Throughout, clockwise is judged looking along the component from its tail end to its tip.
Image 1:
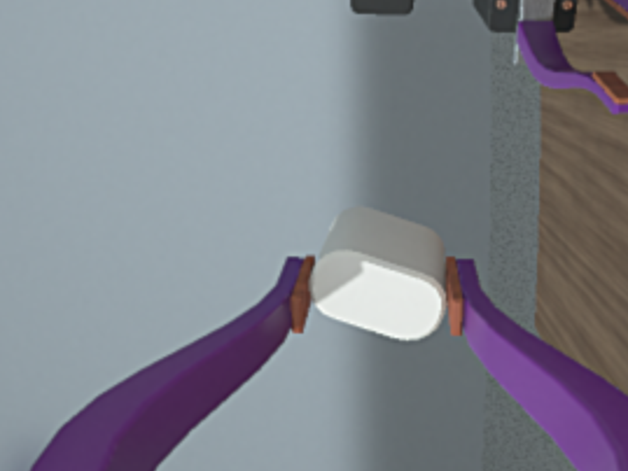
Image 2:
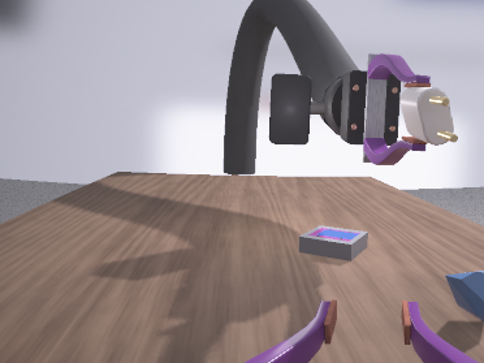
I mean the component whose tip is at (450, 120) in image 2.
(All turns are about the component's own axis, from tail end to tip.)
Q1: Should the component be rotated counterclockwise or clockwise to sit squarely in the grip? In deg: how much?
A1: Counterclockwise, 19°
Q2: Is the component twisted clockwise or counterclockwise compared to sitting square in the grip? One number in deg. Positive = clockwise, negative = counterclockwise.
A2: +19
